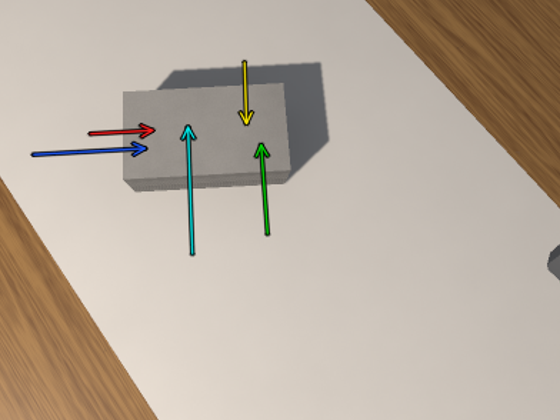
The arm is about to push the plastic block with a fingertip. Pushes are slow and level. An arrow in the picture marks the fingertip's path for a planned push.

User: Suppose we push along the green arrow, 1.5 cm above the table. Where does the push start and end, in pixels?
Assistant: From (267, 234) to (261, 144)

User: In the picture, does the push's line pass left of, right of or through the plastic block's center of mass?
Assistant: Right of it

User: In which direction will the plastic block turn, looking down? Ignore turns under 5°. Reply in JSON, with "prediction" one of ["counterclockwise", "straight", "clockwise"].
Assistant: {"prediction": "counterclockwise"}
